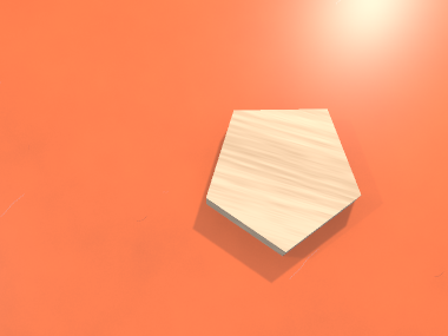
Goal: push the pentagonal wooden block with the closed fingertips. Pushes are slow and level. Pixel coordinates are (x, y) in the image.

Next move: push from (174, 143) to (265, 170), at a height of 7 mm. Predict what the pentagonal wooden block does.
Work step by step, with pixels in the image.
In the image, it goes mostly right.
The center of mass is at (281, 175).
The push's line passes through the center of mass.
Pushing right, through the center of mass, slides it with almost no turn.
Answer: It slides along with almost no turn.
